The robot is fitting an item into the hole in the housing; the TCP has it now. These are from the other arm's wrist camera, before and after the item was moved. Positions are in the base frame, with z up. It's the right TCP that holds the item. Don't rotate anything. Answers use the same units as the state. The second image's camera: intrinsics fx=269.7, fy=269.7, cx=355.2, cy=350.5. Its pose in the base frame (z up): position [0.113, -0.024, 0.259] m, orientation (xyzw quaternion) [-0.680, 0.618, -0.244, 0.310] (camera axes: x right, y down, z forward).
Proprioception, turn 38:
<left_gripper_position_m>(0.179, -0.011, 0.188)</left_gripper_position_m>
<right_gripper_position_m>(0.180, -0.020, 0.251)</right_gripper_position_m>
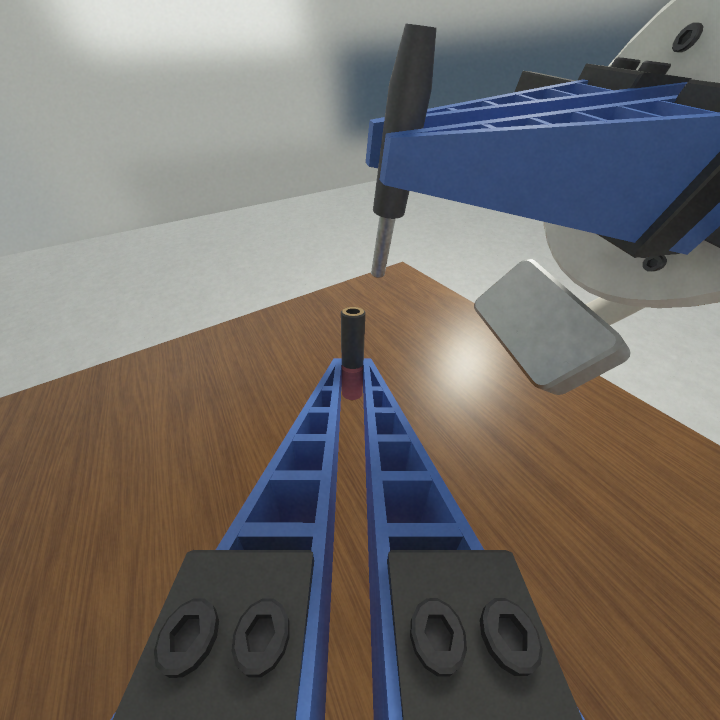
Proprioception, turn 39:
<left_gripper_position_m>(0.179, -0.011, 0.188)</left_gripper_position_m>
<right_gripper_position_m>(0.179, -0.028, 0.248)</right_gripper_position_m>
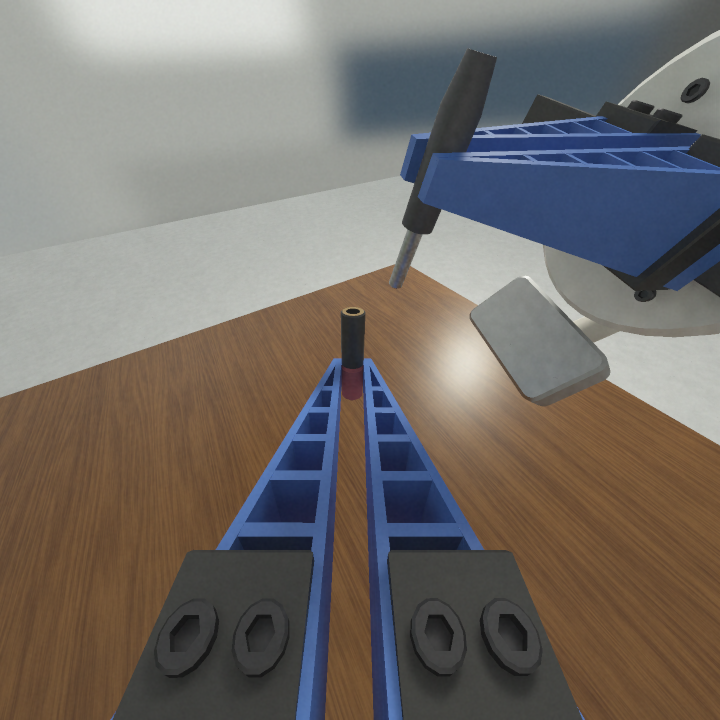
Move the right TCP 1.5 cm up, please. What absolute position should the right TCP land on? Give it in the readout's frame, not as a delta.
(0.179, -0.028, 0.263)
